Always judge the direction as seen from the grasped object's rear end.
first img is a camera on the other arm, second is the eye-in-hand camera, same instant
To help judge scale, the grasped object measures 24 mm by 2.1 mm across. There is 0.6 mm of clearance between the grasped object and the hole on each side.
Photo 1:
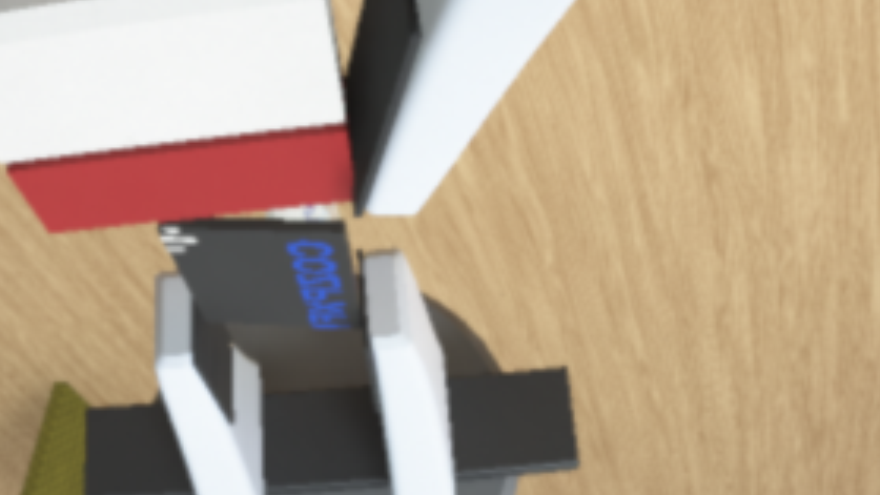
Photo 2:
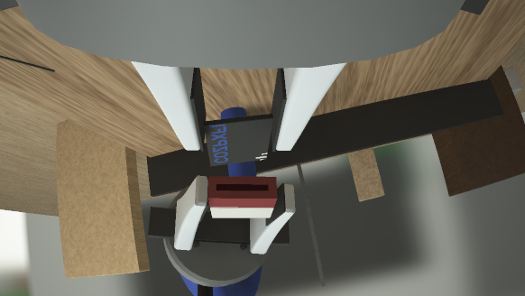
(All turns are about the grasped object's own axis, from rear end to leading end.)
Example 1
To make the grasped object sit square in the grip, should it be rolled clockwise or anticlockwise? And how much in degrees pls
8° clockwise
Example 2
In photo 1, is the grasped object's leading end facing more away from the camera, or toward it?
Toward
